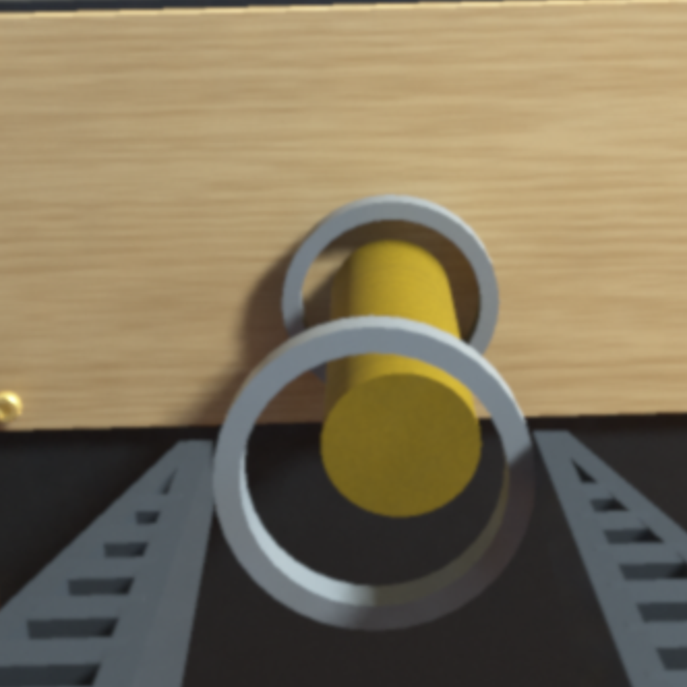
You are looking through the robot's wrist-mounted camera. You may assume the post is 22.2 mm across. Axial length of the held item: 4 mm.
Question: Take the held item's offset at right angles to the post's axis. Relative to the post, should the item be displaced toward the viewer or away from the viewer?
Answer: Away from the viewer

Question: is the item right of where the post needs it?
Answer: no

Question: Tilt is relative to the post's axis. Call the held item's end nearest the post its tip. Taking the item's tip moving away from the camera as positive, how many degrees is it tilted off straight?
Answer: 6°
